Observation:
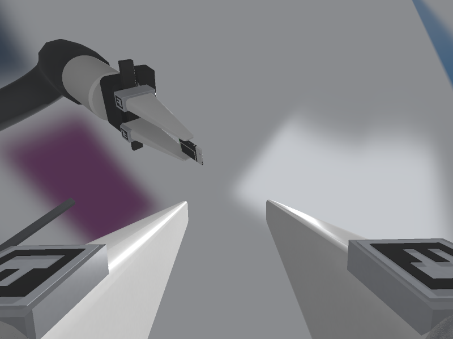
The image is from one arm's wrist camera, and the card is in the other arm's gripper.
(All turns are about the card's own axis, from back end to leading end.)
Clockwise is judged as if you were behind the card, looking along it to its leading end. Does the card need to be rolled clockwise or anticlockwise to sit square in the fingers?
anticlockwise

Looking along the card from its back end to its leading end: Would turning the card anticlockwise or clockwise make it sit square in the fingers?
anticlockwise

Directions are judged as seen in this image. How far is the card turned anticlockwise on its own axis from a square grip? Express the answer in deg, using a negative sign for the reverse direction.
13

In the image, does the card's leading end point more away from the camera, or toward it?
toward

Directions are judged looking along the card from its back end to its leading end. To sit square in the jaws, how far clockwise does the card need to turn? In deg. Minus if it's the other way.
-13
